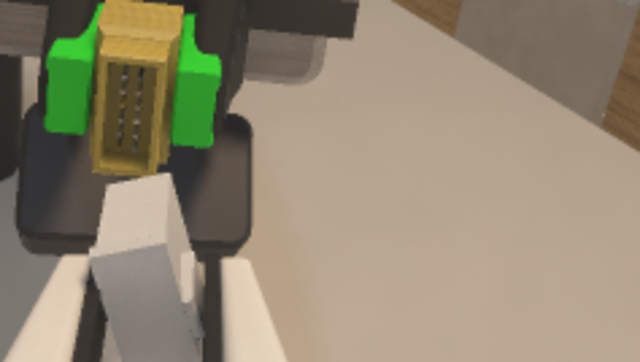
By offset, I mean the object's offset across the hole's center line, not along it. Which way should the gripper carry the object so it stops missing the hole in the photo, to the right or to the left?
It should carry it to the left.

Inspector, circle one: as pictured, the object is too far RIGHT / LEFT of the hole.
Right

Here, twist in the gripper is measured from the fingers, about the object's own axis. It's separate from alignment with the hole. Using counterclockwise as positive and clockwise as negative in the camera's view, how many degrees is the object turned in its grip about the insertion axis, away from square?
+14.5°

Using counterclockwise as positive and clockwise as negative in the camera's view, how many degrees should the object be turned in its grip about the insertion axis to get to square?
-14.5°

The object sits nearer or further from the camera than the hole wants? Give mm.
Nearer, 2.7 mm.

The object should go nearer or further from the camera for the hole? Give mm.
Further, 2.7 mm.

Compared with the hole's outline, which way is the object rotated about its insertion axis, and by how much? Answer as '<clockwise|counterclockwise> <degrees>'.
counterclockwise 19.0

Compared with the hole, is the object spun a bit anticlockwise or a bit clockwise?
anticlockwise

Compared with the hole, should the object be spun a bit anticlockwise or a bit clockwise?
clockwise
